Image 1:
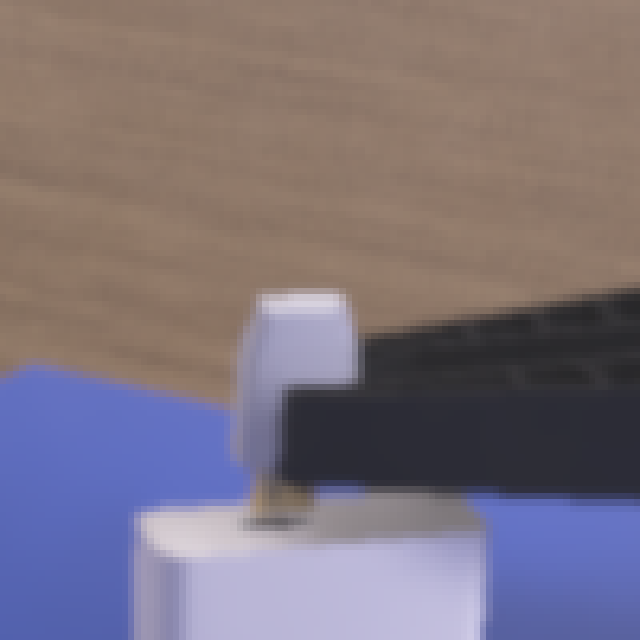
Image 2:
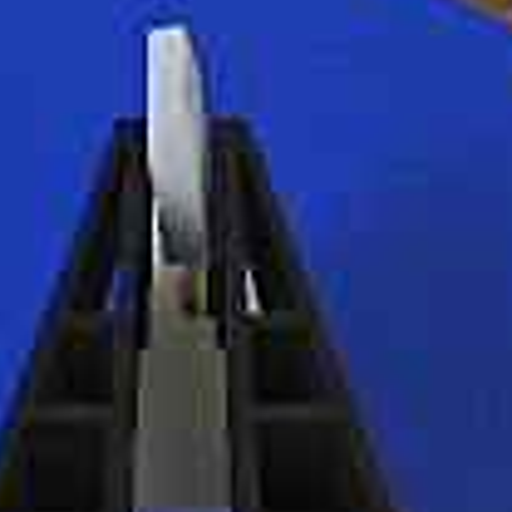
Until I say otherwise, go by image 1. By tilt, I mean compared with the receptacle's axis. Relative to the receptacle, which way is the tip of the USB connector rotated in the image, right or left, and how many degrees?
Left, 3 degrees

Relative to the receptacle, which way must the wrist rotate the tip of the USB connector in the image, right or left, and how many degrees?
Right, 3 degrees

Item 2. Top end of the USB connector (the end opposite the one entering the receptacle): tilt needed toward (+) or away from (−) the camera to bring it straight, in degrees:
-9°

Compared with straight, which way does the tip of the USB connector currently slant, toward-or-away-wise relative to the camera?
Away from the camera
